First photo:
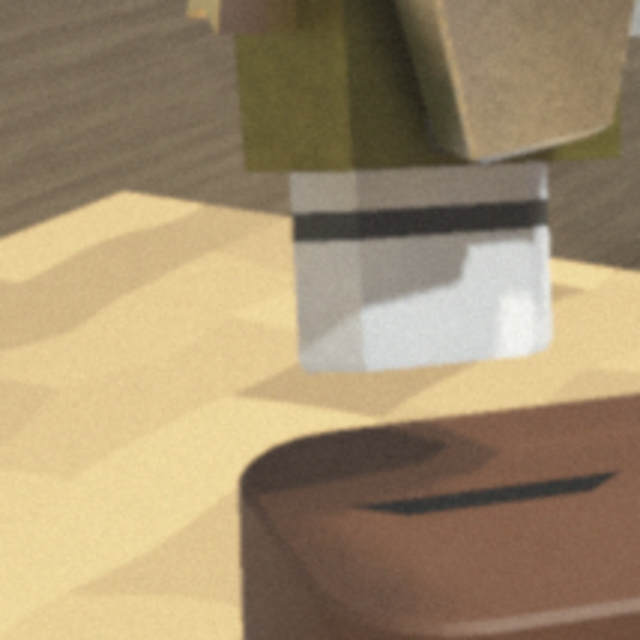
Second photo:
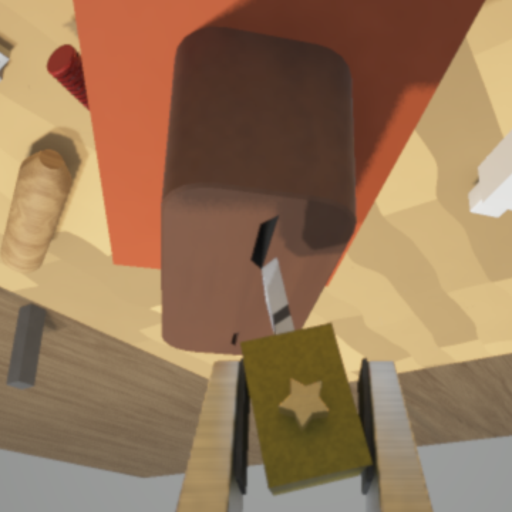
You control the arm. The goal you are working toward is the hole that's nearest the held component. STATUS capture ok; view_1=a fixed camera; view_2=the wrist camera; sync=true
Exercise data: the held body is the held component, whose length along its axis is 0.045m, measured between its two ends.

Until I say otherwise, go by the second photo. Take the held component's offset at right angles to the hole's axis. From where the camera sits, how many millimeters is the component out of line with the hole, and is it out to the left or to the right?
2 mm, to the right
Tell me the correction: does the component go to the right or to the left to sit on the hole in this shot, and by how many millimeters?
To the left, 2 millimeters
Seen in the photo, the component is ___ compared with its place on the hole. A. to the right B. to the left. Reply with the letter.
A
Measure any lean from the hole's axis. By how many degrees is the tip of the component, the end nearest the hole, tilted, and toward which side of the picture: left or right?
13° to the left
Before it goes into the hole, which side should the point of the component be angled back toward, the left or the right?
It should be angled back toward the right.
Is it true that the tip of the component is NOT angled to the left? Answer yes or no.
no
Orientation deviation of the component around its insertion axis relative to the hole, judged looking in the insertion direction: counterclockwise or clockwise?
counterclockwise
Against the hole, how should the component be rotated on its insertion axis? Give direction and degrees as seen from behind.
Clockwise 12°
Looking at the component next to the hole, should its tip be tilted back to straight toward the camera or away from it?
Its tip should be tilted back away from the camera.
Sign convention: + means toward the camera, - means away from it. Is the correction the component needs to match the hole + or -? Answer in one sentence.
The correction is -.
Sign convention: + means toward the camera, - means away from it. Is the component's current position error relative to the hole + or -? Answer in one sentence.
The error is +.
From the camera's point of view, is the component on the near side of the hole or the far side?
The near side.
